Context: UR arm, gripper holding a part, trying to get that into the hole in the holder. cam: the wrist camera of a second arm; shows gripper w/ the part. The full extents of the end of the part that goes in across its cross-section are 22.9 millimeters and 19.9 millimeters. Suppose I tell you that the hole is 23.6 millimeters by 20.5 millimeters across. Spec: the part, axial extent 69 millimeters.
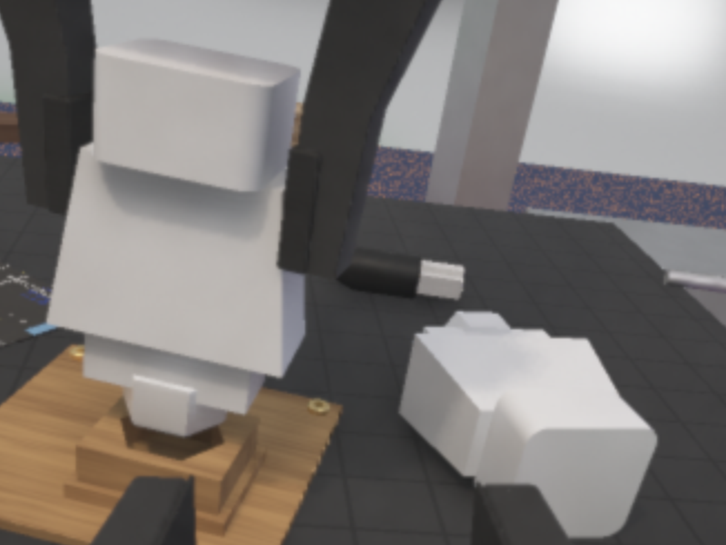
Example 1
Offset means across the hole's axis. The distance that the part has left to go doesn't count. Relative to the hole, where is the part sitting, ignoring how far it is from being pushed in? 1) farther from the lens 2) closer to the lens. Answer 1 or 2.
1
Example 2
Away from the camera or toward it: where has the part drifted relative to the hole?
Away from it
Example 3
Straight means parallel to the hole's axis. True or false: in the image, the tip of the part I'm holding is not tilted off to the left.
False
